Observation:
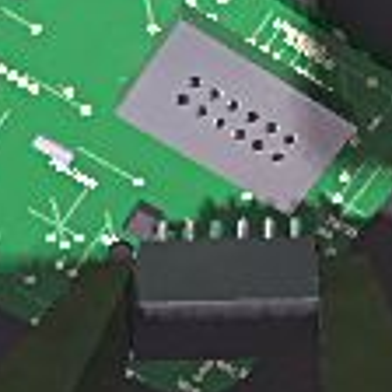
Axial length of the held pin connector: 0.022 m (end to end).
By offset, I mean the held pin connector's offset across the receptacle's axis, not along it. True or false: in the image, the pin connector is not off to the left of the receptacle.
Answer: False

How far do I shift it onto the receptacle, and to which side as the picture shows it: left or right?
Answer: 1 mm to the right

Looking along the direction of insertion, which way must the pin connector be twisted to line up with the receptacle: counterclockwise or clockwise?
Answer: clockwise

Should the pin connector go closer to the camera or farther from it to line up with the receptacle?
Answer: Closer

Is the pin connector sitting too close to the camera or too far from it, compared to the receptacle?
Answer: Too far

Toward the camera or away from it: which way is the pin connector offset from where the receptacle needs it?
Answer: Away

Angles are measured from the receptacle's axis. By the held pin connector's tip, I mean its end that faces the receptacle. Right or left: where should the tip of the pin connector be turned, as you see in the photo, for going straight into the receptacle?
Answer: left

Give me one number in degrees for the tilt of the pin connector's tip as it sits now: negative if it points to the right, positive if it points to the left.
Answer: -3°

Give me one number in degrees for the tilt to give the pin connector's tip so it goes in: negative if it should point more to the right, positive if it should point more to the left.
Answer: +3°
